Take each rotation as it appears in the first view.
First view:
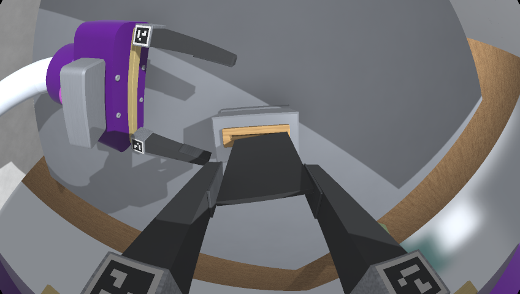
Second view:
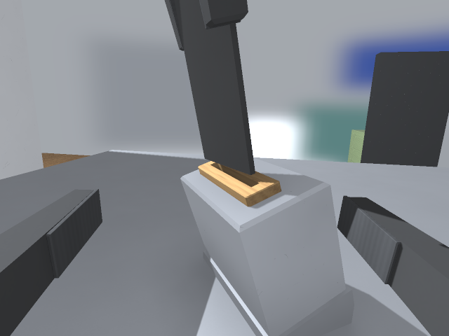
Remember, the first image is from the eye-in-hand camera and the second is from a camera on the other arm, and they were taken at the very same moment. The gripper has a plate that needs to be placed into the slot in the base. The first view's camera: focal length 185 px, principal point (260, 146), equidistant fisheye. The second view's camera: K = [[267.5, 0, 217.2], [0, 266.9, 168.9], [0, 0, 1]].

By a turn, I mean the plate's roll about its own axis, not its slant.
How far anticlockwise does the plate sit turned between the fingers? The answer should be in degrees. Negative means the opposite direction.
11
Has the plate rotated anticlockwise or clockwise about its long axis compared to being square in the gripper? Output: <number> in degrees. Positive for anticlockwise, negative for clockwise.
11
